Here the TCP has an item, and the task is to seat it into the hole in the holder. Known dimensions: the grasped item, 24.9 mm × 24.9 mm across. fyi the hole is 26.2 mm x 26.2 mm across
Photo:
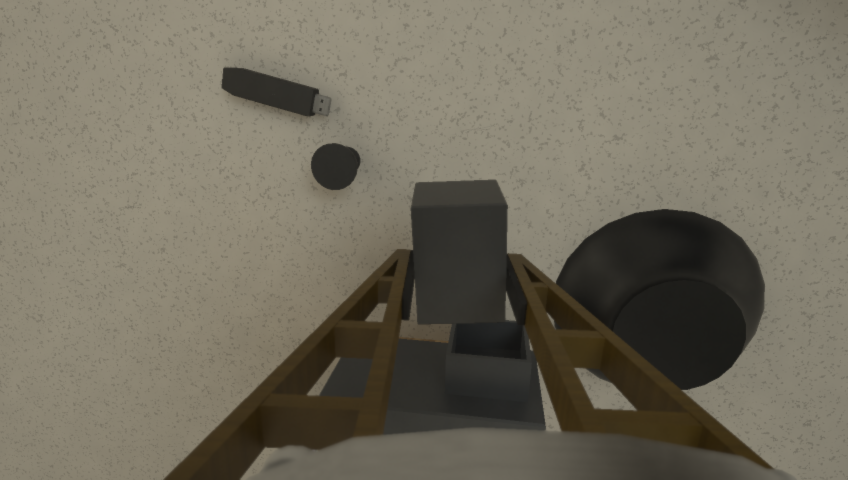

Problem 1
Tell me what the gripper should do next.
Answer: Swing the item's rear end 3° right and 3° away from the camera, pivoting on its leading end. Roll it 7° clockwise, as seen from its rear end. Move the item 10.6 mm right and 25.2 mm away from the camera. Then slide it straight in.

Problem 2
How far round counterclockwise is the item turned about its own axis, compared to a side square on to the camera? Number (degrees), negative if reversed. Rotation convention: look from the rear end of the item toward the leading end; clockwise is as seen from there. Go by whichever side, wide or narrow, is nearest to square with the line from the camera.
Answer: 2
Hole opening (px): [489, 337]
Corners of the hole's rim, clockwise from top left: [457, 317], [522, 323], [526, 359], [450, 352]
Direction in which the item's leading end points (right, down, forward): [0.05, 0.93, 0.37]

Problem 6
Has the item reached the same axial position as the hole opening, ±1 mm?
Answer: No
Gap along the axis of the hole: 25.7 mm
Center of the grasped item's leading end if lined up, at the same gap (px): [493, 273]
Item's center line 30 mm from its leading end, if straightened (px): [463, 208]
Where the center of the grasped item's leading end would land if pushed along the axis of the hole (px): [456, 374]
